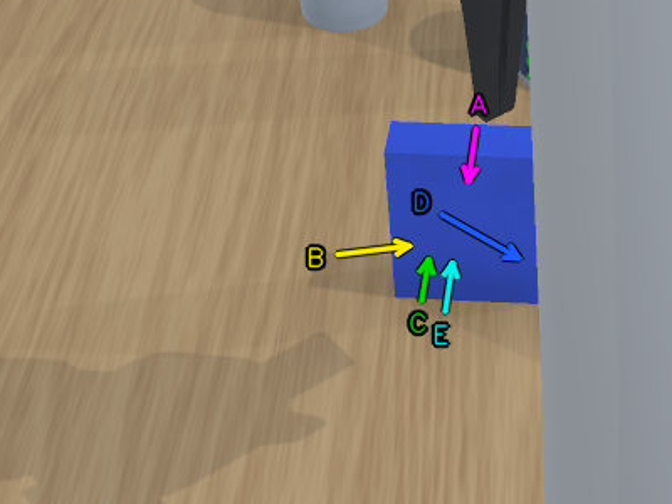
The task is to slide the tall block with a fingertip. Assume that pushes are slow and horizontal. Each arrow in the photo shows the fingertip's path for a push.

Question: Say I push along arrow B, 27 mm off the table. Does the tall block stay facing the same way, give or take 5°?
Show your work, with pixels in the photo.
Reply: The push goes from (337, 254) to (409, 246).
In the photo, it goes mostly right.
The center of mass is at (470, 215). Projected to the push's height, it's at (471, 239).
The push's line passes through the center of mass.
Pushing right, through the center of mass, slides it with almost no turn.
Answer: Yes.
